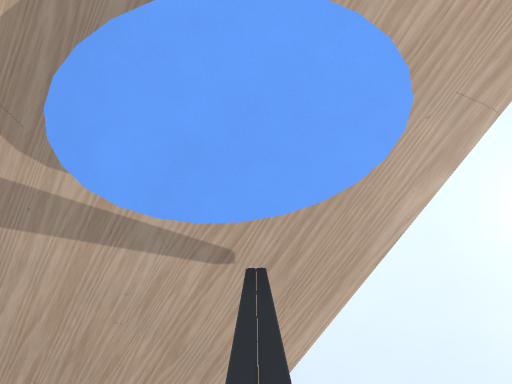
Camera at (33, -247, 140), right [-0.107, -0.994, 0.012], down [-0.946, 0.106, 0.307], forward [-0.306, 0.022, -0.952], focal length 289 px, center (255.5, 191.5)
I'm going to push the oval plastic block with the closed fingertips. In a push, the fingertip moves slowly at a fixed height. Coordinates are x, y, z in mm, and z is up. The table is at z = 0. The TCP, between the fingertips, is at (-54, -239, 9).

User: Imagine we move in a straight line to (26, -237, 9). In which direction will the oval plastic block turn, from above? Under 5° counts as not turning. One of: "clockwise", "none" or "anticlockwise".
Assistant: none
